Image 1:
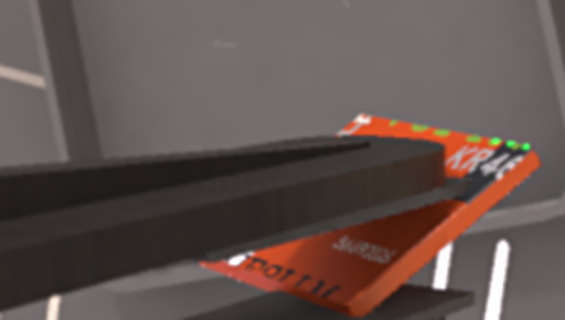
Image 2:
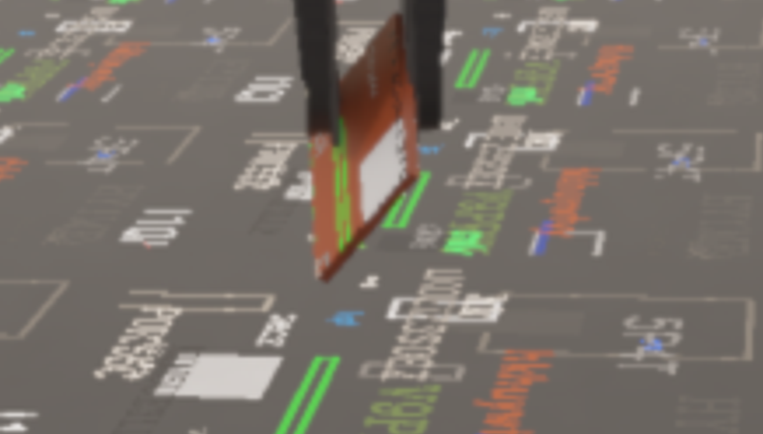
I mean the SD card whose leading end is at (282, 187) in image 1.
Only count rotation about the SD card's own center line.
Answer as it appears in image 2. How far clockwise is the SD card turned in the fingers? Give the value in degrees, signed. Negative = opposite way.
+31.7
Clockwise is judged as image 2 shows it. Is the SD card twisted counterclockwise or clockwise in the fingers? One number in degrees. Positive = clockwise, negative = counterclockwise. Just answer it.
+31.7
